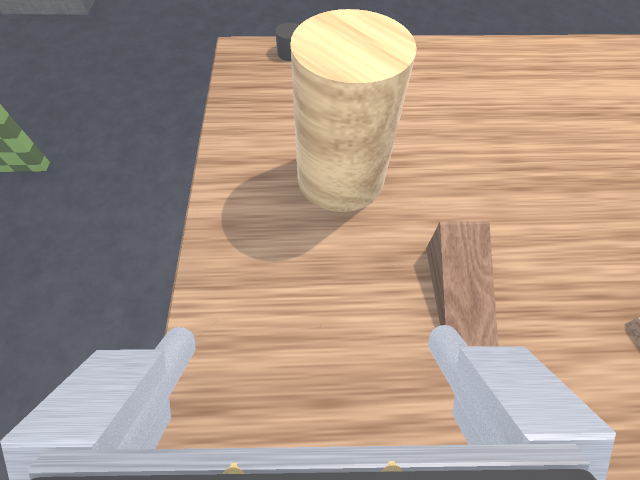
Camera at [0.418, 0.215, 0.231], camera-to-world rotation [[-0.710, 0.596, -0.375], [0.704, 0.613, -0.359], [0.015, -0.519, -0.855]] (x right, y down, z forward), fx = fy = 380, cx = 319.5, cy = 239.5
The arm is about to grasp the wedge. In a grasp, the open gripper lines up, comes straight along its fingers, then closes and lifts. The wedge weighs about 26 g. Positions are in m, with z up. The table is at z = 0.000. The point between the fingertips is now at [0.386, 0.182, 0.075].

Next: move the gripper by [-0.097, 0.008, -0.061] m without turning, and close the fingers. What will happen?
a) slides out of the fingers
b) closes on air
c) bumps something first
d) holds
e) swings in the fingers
d

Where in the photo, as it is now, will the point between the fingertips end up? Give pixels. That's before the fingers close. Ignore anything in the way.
[430, 271]

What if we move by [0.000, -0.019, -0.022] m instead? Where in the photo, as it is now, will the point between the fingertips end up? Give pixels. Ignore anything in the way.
[285, 326]

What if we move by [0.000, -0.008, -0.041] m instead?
[301, 353]

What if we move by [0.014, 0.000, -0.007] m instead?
[287, 369]

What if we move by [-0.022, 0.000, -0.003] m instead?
[348, 308]

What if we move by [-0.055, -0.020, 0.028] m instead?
[372, 197]

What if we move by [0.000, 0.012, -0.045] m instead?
[329, 383]
